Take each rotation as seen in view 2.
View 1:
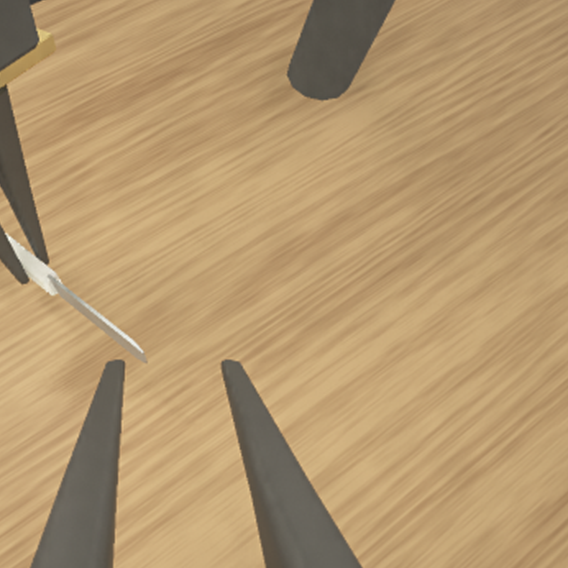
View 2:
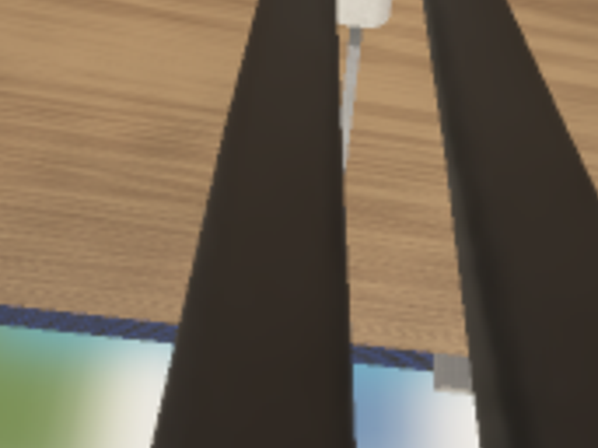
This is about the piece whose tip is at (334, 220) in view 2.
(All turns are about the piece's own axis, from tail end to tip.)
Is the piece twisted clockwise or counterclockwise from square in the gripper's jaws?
clockwise
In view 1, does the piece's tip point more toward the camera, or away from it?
toward
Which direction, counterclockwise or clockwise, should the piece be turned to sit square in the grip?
counterclockwise
